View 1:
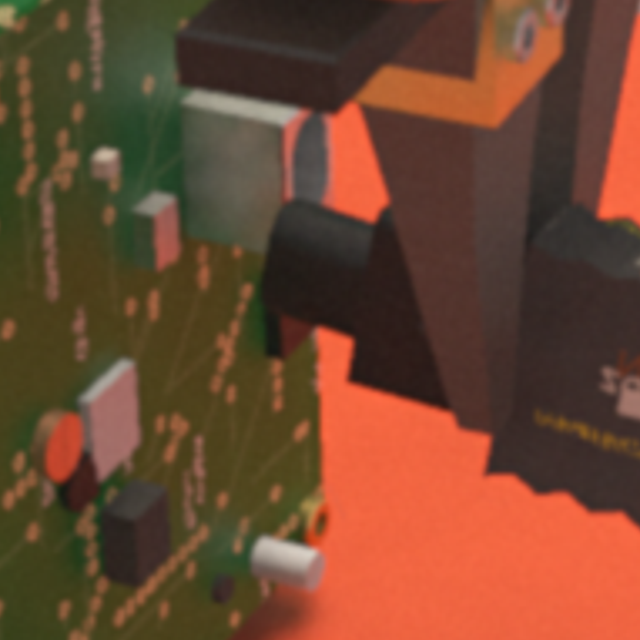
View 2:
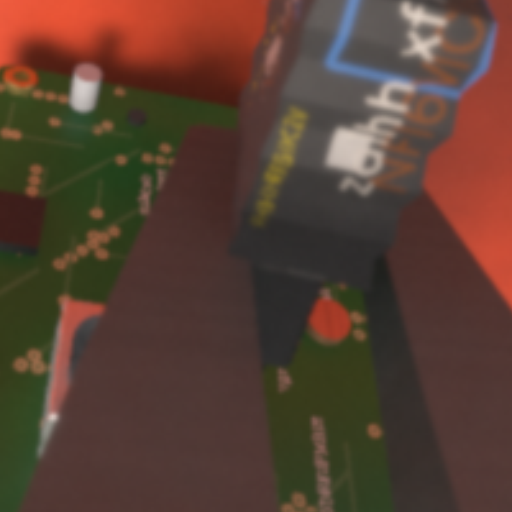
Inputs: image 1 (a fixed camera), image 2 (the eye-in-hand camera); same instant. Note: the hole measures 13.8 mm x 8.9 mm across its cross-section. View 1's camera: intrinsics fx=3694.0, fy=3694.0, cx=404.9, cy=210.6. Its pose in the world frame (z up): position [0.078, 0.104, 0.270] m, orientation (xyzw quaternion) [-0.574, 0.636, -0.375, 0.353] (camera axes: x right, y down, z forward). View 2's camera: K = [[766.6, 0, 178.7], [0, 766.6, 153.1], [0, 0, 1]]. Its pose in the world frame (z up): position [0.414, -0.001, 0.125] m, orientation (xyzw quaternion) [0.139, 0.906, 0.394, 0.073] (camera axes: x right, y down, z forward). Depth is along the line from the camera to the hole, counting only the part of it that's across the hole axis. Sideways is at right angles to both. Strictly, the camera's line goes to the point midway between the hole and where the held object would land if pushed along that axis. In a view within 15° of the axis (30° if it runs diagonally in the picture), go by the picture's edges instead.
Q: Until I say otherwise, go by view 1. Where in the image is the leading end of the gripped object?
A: (279, 252)

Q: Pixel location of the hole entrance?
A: (309, 169)

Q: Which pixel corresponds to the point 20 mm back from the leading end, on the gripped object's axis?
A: (443, 308)

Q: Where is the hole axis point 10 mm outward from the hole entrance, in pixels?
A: (388, 185)

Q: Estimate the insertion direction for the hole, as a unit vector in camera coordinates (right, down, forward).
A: [-0.90, -0.19, 0.40]

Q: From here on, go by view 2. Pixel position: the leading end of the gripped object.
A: (230, 348)

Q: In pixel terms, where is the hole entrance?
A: (103, 360)

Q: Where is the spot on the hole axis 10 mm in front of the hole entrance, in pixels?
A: (116, 322)

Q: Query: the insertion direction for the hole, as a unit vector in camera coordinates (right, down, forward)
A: [-0.23, 0.66, 0.72]

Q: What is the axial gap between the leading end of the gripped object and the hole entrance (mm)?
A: 5

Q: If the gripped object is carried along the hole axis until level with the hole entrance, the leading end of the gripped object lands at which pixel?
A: (221, 364)

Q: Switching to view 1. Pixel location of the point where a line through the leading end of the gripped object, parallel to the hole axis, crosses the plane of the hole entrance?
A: (242, 243)

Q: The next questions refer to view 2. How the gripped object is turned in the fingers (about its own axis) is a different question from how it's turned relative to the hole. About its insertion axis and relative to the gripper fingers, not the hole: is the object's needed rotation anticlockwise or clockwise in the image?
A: anticlockwise

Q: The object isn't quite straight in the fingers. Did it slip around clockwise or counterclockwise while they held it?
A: It slipped around clockwise, 8 degrees.

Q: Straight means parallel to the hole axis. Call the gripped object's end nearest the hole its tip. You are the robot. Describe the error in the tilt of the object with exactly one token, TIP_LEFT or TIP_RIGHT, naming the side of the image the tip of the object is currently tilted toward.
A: TIP_RIGHT

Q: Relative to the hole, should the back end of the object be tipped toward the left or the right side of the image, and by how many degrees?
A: Toward the right side, 5 degrees

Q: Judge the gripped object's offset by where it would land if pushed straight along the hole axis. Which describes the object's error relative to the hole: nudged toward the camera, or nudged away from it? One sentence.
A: It's nudged away from the camera.

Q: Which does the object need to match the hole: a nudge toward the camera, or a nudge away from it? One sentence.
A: It needs a nudge toward the camera.

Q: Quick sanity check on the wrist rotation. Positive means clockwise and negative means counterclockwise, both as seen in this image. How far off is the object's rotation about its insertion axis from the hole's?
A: 7°

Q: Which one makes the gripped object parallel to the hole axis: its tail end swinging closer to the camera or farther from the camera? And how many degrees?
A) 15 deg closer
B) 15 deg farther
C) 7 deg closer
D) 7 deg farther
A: C

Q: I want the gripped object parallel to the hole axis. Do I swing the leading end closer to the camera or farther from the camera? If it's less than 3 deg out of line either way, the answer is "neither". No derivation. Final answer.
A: farther

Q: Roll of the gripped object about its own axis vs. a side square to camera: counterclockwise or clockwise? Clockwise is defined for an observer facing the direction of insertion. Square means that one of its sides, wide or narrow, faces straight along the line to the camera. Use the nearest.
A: counterclockwise

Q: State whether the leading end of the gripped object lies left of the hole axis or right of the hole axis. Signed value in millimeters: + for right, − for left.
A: +15

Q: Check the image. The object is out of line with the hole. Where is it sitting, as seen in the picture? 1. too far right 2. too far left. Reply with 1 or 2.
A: 1
